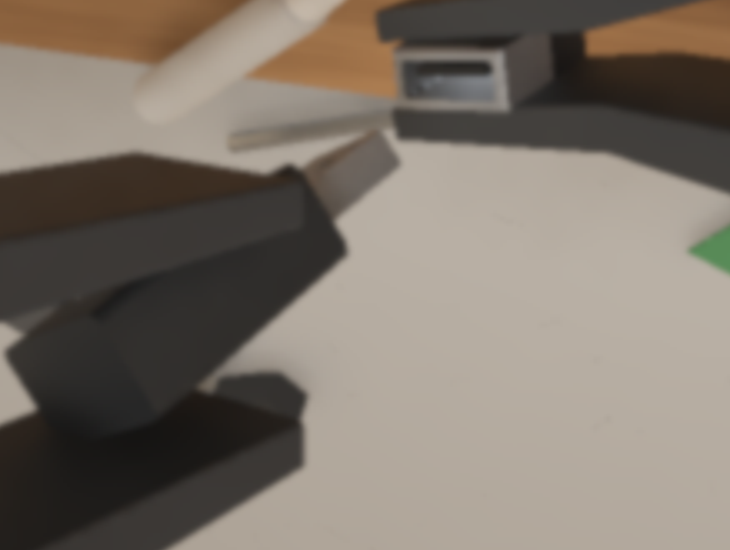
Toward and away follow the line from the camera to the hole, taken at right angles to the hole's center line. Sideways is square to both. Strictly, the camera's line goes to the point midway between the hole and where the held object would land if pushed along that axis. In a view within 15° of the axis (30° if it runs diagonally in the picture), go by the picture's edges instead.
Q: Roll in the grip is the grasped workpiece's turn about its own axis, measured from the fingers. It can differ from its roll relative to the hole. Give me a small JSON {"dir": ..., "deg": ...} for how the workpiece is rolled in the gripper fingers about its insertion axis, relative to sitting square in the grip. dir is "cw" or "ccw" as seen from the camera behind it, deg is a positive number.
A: {"dir": "ccw", "deg": 24}

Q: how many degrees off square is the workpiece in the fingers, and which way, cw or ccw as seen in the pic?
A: 24° ccw

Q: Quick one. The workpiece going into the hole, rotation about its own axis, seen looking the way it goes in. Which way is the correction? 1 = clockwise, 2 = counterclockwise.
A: 1

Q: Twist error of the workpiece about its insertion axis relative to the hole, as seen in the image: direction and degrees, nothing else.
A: counterclockwise 24°

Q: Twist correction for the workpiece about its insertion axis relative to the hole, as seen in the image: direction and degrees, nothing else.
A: clockwise 24°

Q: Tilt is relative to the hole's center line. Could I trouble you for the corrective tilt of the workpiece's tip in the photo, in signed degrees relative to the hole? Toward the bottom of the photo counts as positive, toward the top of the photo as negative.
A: +5°

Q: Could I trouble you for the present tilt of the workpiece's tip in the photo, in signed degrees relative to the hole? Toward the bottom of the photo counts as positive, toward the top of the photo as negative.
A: -5°

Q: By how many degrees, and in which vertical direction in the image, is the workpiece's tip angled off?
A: 5° up

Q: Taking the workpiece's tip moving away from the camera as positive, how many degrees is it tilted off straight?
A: -14°

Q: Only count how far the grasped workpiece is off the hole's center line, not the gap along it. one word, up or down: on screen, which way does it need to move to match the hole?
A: up

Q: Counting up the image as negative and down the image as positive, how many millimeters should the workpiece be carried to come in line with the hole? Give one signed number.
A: -2 mm
